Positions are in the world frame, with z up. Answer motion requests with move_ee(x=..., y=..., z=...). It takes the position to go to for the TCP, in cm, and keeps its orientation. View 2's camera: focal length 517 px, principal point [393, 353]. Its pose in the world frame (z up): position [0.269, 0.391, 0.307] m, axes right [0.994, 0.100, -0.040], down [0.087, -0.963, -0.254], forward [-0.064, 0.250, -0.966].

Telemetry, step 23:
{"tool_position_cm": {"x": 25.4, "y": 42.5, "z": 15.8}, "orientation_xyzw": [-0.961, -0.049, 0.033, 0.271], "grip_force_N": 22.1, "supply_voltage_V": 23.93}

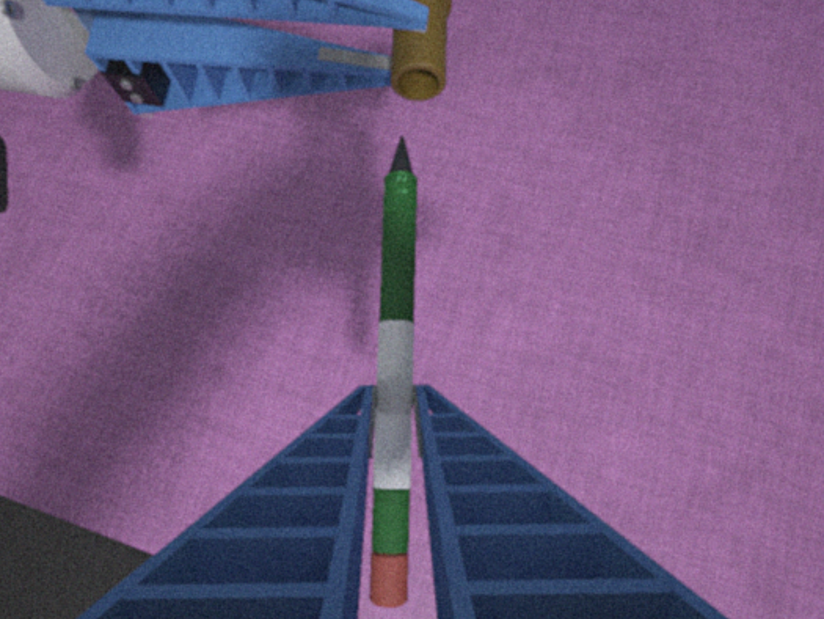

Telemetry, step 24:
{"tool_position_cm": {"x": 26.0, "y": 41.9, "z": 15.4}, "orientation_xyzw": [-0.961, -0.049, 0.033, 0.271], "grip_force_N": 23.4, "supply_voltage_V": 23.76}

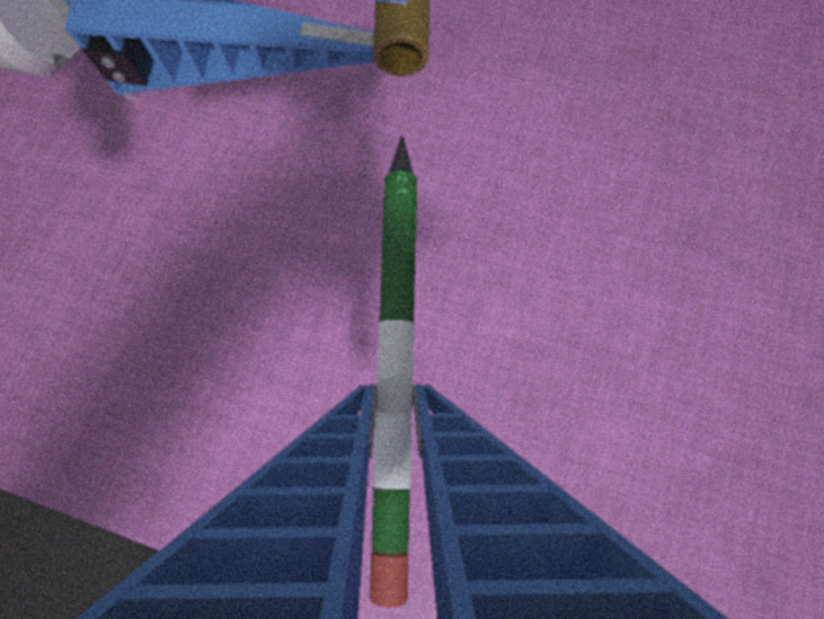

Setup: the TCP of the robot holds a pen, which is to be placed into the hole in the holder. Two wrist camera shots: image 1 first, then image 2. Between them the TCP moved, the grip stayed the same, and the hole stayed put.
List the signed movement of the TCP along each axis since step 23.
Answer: {"x": 0.6, "y": -0.6, "z": -0.4}
